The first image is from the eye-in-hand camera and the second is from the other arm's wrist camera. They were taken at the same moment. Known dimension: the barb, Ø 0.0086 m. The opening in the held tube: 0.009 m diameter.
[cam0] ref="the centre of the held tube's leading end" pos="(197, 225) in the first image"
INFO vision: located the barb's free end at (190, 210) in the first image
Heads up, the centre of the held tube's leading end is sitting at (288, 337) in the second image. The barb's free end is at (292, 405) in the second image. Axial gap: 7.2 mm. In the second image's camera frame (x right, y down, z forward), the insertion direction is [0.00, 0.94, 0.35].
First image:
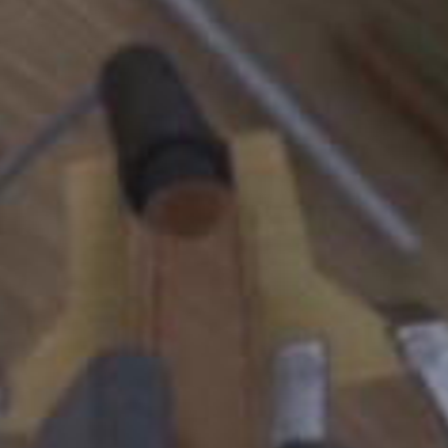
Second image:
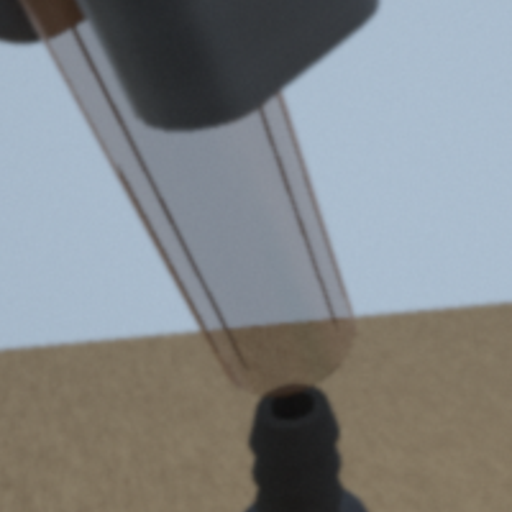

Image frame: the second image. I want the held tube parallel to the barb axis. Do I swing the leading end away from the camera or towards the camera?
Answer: towards

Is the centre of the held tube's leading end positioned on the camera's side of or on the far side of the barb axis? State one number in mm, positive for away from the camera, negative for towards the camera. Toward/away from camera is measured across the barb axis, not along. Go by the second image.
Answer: 0.1

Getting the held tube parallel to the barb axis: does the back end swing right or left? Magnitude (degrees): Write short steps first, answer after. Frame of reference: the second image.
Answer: Leading end at (288, 337)
20 mm back along its center line: (217, 172)
If it were straight, that would be at (271, 122)
The difference has a component of 54.8 px left
At about 13.5 px/mm, that's 54.8 / 13.5 = 4.1 mm
Its back end leans asin(4.1 / 20) = 12° that way, so its leading end points right
=> right, 12°
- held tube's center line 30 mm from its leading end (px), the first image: (201, 427)
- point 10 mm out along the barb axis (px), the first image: (199, 232)
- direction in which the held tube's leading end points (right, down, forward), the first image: [0.00, -0.46, 0.89]
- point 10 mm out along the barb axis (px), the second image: (285, 310)
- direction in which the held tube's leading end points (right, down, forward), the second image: [0.13, 0.73, 0.67]
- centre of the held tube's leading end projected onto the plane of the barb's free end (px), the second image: (293, 404)
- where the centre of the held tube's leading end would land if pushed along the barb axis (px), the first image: (191, 209)
